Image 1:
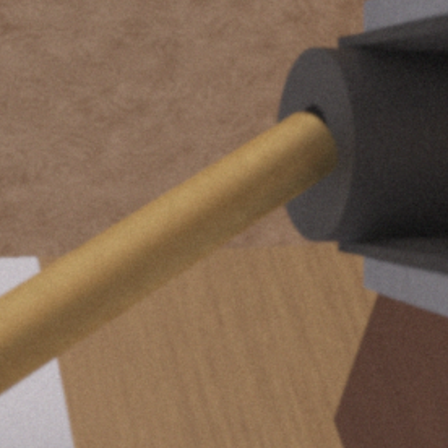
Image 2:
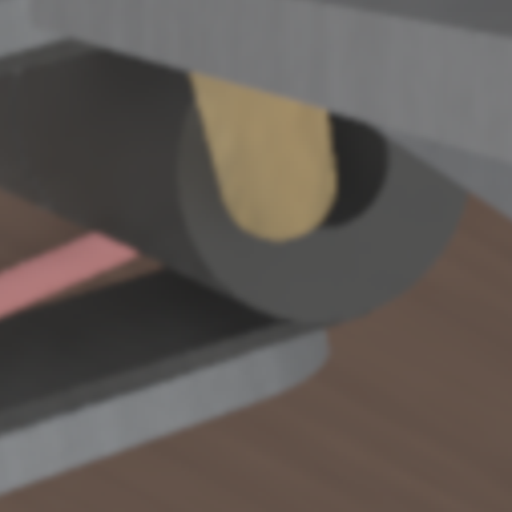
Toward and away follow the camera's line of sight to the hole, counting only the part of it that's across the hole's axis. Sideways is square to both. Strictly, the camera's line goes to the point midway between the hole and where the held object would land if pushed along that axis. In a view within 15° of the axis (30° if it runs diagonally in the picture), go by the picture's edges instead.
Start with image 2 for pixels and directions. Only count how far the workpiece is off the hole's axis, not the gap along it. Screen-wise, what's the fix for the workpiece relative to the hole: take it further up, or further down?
Take it further up on the screen.

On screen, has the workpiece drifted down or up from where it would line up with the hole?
Down

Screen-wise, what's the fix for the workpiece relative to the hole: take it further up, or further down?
Take it further up on the screen.

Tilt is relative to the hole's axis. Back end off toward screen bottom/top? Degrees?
Toward screen top, 11°

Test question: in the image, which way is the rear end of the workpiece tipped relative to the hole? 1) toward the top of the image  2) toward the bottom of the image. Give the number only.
1

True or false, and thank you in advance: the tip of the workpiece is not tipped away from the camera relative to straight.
False

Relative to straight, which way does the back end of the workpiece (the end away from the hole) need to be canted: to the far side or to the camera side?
Far side

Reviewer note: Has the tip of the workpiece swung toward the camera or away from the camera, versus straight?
The tip has swung 30° away from the camera.

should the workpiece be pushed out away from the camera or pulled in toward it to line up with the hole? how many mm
pushed out away from the camera, 3.5 mm
